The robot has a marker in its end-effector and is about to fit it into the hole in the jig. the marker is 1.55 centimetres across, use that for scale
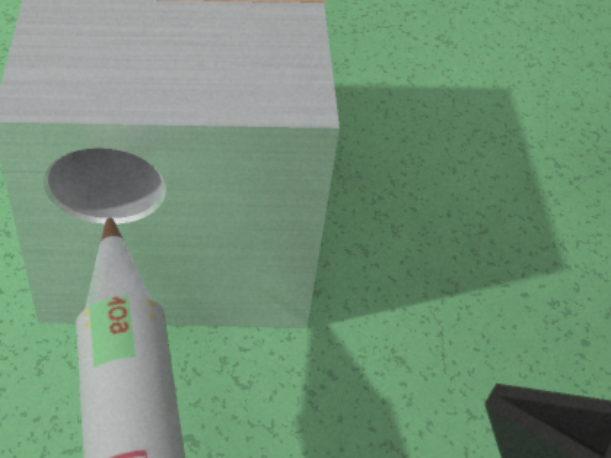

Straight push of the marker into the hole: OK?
No. Tilt the marker's rear end 10° left, pivoting on its leading end. Then slide it straight in.

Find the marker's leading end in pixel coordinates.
(109, 220)

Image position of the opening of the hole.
(104, 187)

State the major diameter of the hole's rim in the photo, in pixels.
115

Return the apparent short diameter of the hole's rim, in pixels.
70

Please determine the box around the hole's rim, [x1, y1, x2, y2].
[47, 151, 161, 221]

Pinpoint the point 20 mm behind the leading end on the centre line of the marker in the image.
(119, 315)

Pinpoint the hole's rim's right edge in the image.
(161, 193)

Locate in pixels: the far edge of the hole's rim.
(101, 221)

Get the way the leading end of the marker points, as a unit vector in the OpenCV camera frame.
[-0.16, -0.67, 0.73]

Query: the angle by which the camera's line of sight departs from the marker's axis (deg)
54

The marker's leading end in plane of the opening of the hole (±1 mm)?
no

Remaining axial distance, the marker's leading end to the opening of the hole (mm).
8.4 mm

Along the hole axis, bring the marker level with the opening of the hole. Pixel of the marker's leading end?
(113, 184)

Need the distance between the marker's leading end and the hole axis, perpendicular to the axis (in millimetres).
2.1
